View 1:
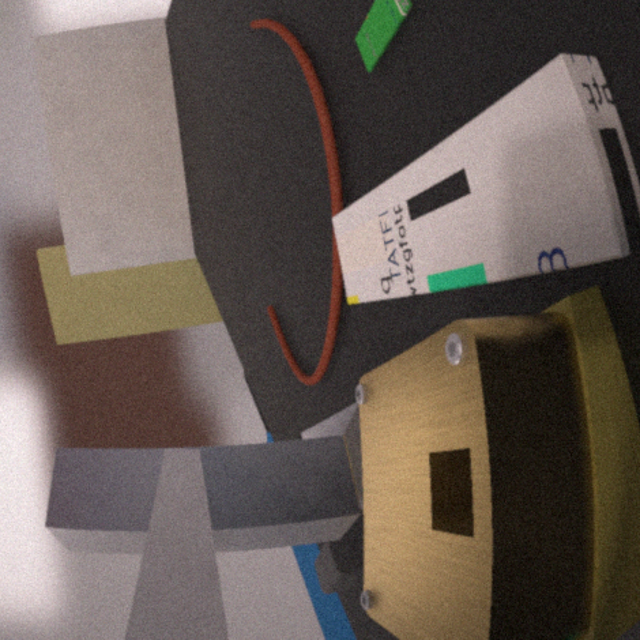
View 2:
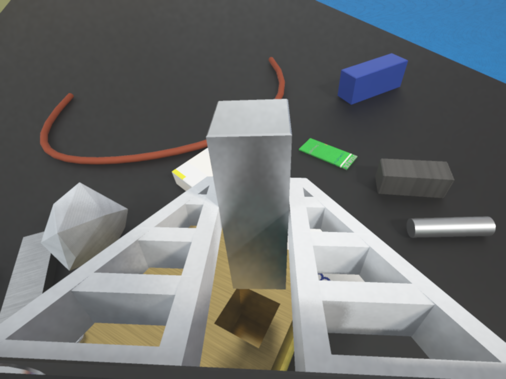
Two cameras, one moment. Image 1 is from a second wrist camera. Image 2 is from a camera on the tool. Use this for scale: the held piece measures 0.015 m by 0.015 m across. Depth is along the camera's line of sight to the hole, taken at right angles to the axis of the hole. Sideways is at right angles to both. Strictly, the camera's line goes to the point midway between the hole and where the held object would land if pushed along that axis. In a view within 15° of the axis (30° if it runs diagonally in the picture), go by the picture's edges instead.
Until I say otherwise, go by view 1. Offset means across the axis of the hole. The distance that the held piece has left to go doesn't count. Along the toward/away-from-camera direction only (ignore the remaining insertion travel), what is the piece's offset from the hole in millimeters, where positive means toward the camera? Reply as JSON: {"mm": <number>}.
{"mm": 2.9}
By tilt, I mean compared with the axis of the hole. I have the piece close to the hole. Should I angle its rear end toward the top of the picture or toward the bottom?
Top
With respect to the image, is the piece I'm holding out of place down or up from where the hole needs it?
up
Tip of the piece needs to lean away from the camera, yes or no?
Yes
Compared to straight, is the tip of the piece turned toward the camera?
Yes
